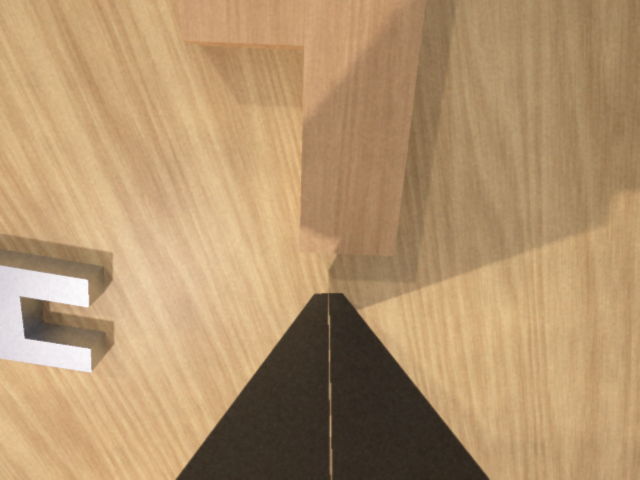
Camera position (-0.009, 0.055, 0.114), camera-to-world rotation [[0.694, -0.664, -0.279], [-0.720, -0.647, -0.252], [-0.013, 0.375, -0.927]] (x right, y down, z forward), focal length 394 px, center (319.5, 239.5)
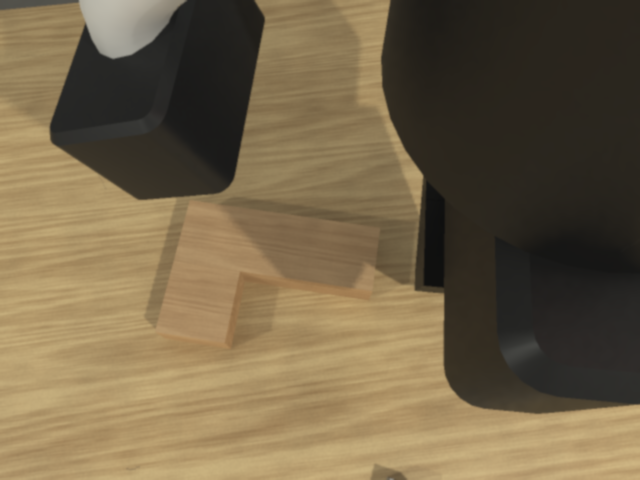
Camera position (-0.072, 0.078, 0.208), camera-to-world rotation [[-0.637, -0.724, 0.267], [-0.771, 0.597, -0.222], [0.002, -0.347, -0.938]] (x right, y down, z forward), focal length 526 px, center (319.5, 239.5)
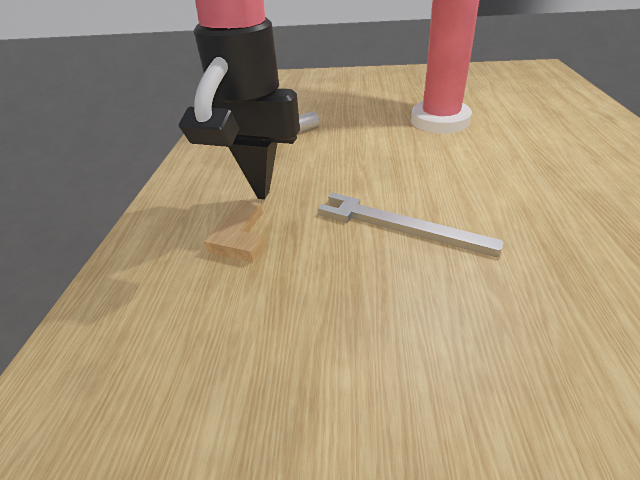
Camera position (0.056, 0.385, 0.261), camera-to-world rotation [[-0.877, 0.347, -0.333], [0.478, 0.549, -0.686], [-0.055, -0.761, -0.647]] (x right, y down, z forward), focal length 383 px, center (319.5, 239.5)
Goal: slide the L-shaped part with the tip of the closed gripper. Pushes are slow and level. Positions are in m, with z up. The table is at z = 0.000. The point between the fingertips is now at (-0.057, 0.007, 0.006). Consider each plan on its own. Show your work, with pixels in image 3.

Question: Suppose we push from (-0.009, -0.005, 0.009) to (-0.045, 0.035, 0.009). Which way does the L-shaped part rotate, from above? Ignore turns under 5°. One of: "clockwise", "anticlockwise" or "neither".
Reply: Center of mass: (237, 231)
Path: (221, 202) to (262, 209)
Looking along the push, its line passes 0.042 m left of the center of mass.
Pushing on the left turns it clockwise.
Answer: clockwise

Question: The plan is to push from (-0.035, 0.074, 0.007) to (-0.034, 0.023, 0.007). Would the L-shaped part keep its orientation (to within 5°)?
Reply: Center of mass: (237, 231)
Path: (268, 232) to (251, 209)
Looking along the push, its line passes 0.027 m right of the center of mass.
Pushing on the right turns it counterclockwise.
Answer: No.

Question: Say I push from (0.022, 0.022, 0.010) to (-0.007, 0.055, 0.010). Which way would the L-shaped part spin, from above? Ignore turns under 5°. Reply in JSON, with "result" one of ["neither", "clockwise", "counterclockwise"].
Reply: Center of mass: (237, 231)
Path: (201, 222) to (236, 229)
The line of the push goes through the center of mass.
That leaves almost no lever to turn it.
Answer: {"result": "neither"}
